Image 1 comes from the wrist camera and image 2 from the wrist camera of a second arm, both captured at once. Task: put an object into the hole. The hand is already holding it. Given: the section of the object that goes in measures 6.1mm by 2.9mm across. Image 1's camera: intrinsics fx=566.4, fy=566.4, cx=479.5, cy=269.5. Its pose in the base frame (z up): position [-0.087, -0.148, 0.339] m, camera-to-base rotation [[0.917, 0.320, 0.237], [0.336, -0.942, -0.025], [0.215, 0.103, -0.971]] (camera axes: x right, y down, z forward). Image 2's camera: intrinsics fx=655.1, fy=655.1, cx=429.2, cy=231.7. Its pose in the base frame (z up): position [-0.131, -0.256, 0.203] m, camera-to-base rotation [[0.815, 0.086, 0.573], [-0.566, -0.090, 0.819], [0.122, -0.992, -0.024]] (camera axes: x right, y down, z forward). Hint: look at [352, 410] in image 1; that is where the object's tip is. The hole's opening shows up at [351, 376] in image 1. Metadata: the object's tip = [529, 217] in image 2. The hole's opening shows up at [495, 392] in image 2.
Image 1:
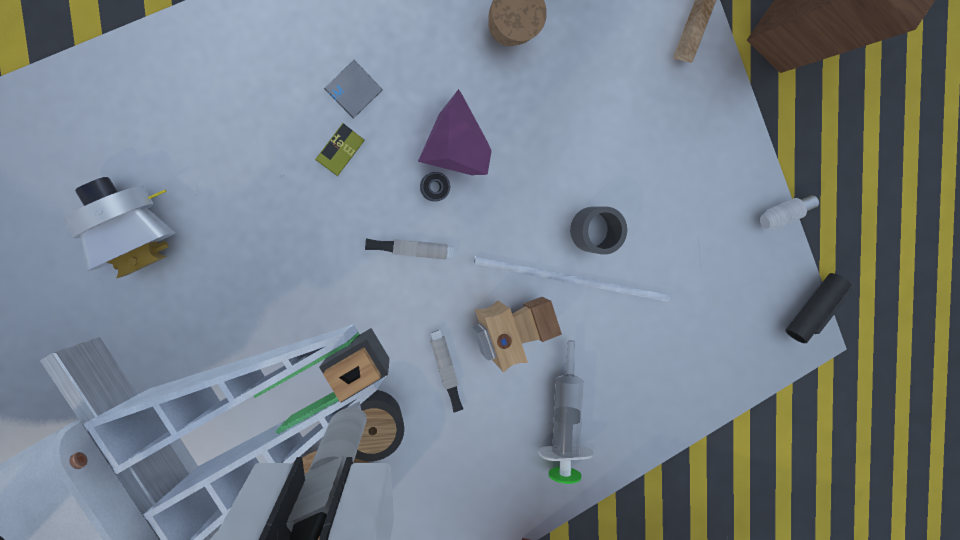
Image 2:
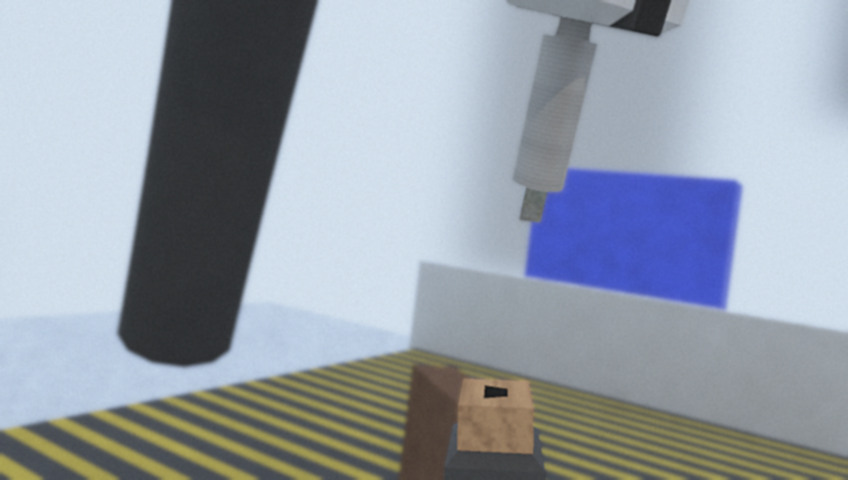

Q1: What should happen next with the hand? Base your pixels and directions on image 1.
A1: Swing the object's rear end 7° right and 17° toward the top of the picture, pivoting on its leading end. Move the object 2 mm left and 4 mm toward the top of the picture. Then push it straight in.
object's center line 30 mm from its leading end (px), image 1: [319, 497]
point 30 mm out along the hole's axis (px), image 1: [340, 403]
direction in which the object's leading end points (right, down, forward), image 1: [-0.01, -0.31, 0.95]
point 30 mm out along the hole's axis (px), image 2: [499, 164]
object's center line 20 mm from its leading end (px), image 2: [565, 61]
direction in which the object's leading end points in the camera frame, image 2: [-0.17, 0.94, 0.30]
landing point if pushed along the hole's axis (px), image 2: [526, 393]
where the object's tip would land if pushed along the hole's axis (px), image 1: [359, 388]
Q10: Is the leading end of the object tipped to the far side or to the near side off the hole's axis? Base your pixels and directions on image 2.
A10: far side
